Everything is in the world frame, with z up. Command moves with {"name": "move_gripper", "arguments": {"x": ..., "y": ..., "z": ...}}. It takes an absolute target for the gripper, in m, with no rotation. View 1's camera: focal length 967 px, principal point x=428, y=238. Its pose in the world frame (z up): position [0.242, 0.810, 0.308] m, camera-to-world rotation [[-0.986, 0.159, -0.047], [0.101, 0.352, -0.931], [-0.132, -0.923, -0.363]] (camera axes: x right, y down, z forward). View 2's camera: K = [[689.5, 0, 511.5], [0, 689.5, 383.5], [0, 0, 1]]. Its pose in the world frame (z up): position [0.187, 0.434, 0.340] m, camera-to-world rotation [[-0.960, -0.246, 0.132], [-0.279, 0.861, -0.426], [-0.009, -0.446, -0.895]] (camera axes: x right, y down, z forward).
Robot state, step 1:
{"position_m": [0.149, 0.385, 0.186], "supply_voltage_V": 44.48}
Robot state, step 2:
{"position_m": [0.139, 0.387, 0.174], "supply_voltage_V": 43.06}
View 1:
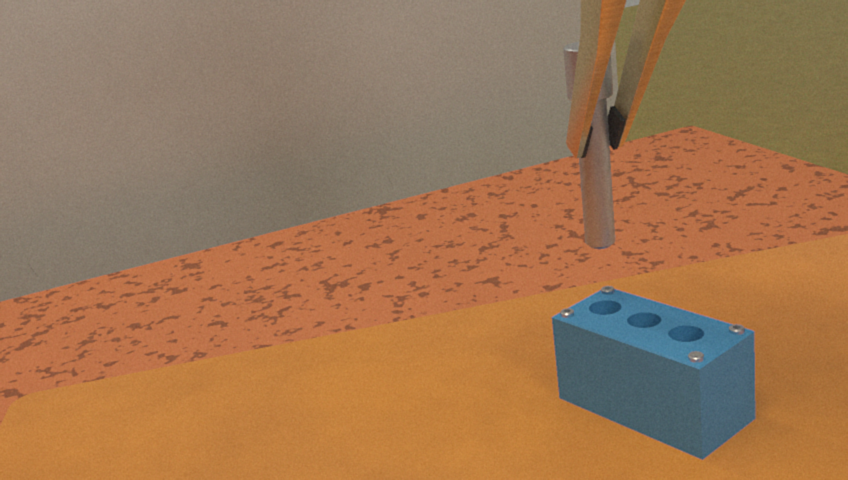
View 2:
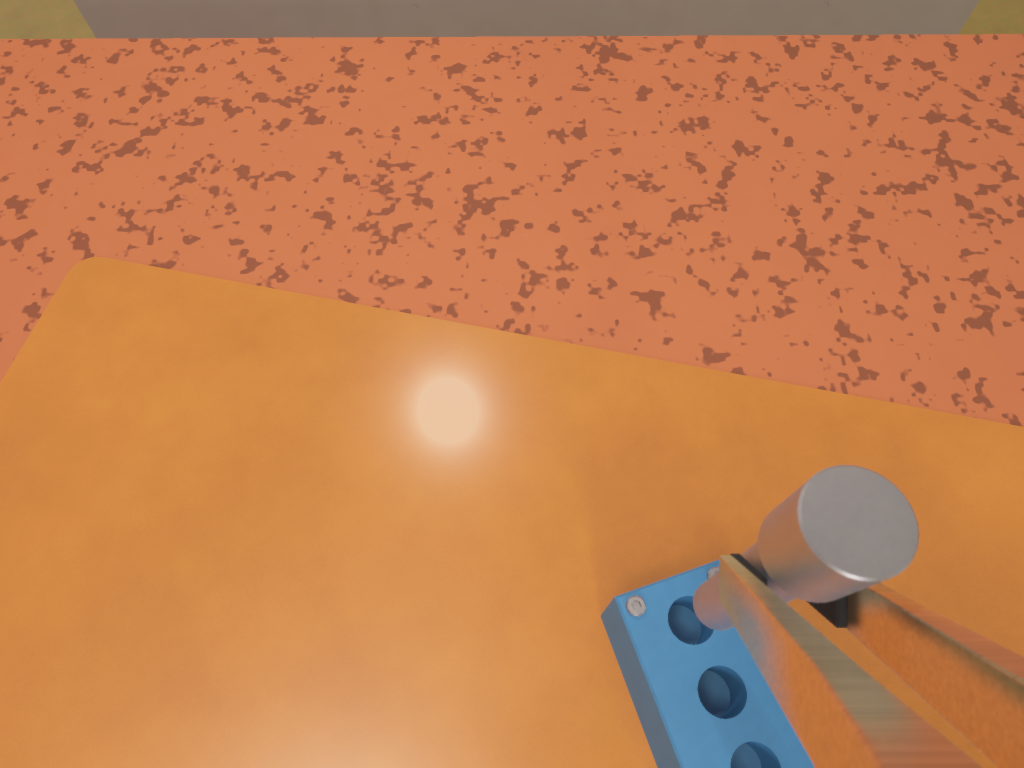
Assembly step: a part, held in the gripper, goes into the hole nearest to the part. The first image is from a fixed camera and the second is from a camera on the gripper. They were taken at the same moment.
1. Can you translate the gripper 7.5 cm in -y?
{"name": "move_gripper", "arguments": {"x": 0.139, "y": 0.312, "z": 0.174}}

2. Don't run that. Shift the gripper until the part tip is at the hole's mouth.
{"name": "move_gripper", "arguments": {"x": 0.139, "y": 0.386, "z": 0.140}}

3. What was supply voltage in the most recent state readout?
43.06 V
